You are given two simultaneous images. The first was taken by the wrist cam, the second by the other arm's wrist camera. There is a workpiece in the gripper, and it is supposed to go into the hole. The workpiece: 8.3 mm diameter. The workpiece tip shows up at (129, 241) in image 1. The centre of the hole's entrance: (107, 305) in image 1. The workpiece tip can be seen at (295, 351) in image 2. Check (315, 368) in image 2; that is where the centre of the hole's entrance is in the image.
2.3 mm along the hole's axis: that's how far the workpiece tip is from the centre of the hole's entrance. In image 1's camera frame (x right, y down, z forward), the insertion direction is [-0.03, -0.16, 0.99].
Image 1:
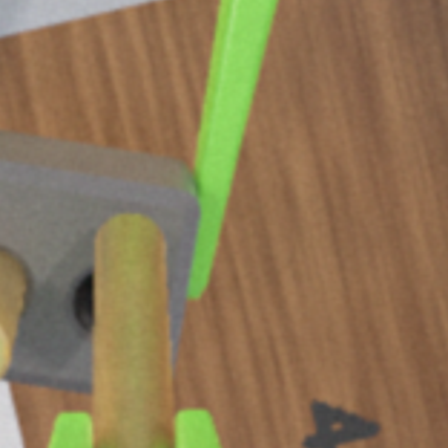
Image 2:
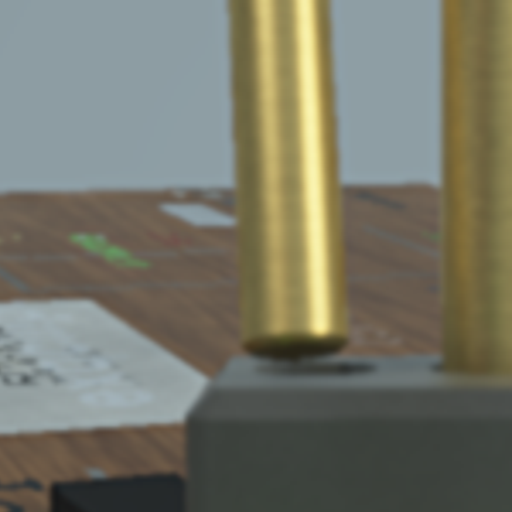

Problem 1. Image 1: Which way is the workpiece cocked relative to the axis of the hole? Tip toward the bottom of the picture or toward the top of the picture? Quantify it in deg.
18 degrees up
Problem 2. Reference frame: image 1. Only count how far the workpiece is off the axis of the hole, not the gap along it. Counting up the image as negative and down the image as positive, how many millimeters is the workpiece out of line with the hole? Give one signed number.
-8.2 mm
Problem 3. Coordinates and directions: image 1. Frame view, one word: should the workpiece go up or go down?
down
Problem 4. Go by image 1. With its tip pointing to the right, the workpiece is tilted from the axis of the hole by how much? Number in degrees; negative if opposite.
0
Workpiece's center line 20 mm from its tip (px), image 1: (131, 331)
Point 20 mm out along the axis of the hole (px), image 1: (107, 346)
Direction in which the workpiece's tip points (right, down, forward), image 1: [-0.03, -0.46, 0.89]
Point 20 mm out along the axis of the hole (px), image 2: (314, 119)
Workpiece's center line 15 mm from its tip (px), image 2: (286, 164)
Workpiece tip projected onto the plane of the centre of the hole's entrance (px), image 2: (295, 381)
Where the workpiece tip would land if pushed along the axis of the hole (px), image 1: (129, 237)
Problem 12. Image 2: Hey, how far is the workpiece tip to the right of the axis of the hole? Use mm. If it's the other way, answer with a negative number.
-1.5
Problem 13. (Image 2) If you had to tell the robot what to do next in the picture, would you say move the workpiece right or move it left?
I'd say move it right.
